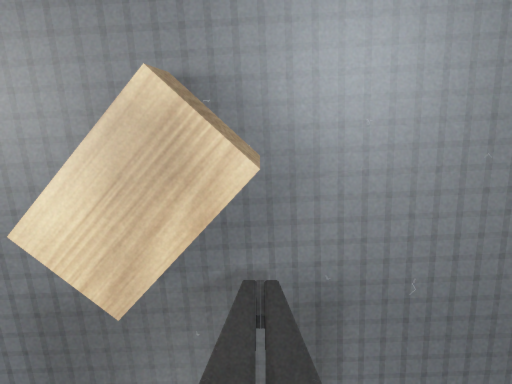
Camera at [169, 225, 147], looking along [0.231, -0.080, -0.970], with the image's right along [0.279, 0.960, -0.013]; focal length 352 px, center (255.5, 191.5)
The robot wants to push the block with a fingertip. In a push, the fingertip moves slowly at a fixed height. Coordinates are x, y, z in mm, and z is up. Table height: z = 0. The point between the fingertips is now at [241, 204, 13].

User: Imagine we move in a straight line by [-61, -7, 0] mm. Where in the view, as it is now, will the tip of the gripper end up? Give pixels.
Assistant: [197, 151]

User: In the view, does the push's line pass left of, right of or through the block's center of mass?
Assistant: Right of it

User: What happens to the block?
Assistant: It slides, and turns counterclockwise by about 30° (seen from above).

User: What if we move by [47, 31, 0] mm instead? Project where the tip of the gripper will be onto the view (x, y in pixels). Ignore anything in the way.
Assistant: [356, 359]

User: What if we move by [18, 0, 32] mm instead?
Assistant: [274, 378]
